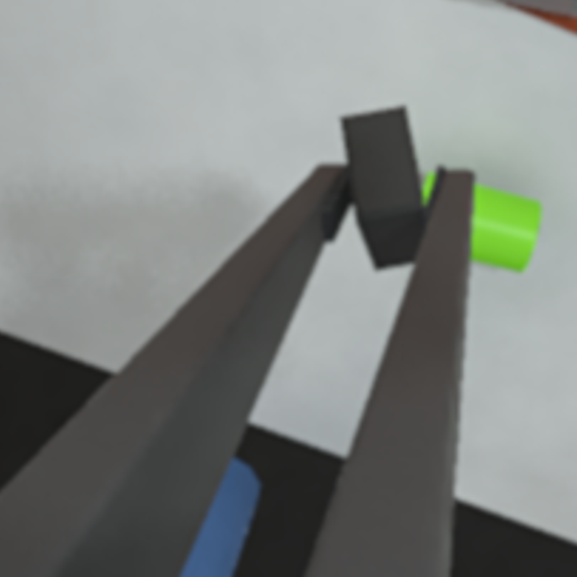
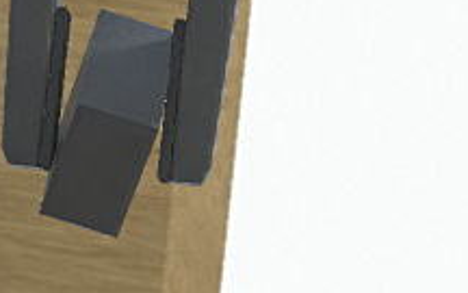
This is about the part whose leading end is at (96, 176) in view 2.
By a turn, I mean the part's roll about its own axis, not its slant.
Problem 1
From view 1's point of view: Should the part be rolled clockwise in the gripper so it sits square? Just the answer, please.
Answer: Yes

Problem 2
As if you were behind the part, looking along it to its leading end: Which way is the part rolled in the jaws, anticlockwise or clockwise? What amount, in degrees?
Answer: Anticlockwise, 14 deg
